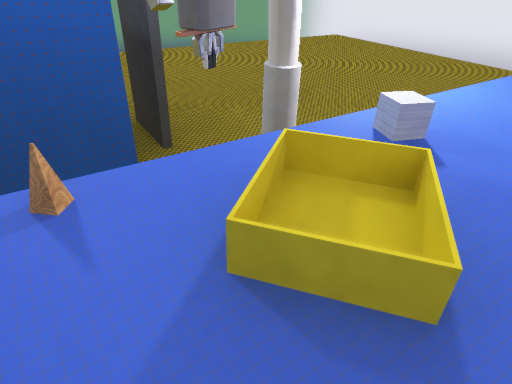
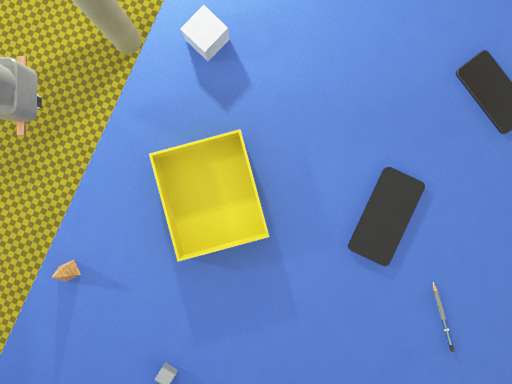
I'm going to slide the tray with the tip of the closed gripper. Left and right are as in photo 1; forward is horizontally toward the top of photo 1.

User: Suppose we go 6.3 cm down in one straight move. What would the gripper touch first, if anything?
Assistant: Nothing
